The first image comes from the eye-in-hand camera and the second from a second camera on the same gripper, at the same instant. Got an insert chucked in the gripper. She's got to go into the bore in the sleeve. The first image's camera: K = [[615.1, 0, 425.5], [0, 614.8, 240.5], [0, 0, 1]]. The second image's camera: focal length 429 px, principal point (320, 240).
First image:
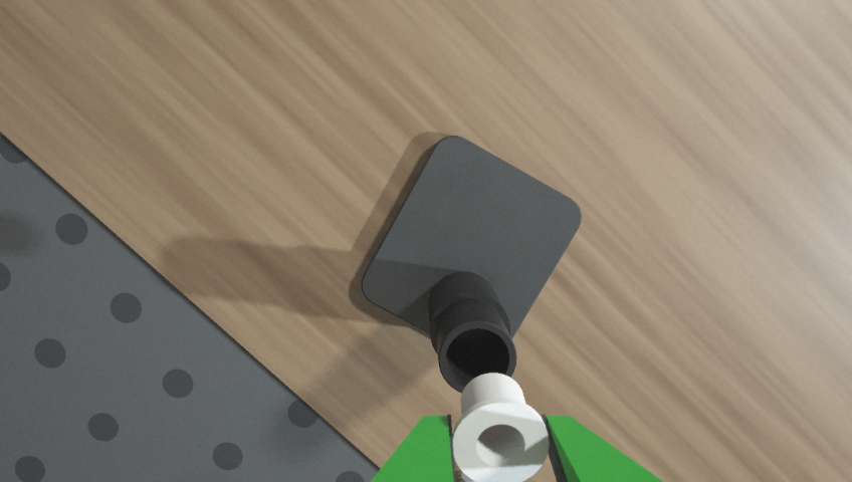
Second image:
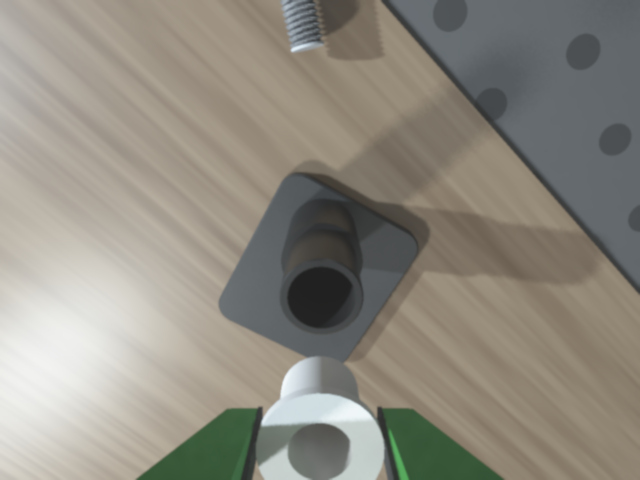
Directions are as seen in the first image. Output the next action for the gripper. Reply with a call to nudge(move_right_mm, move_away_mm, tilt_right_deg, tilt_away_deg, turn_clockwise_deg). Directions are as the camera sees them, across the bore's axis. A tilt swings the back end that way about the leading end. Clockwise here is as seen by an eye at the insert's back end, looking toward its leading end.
nudge(-0.7, 2.3, 2, -7, 0)
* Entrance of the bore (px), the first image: (477, 359)
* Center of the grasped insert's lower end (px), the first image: (492, 401)
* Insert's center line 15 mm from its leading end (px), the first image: (499, 439)
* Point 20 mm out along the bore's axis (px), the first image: (484, 386)
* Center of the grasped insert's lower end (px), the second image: (320, 391)
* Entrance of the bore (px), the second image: (321, 298)
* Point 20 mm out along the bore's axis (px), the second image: (320, 338)
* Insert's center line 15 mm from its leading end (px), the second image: (320, 443)
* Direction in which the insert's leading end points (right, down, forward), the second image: [0.00, -0.20, 0.98]
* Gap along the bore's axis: 35.0 mm
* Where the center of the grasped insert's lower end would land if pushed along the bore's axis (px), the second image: (321, 306)
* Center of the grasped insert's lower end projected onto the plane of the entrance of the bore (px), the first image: (477, 351)
